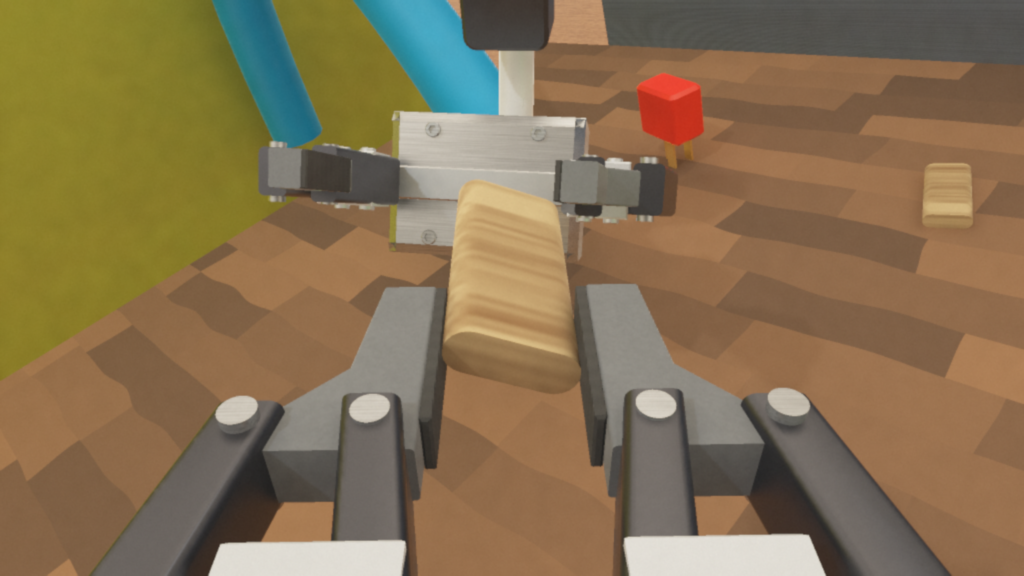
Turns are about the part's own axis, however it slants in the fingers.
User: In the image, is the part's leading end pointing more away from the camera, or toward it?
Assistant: Away
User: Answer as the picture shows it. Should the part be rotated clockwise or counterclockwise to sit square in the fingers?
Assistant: Counterclockwise
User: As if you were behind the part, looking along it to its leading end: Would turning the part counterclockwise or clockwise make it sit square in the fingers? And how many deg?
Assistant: Counterclockwise, 20°
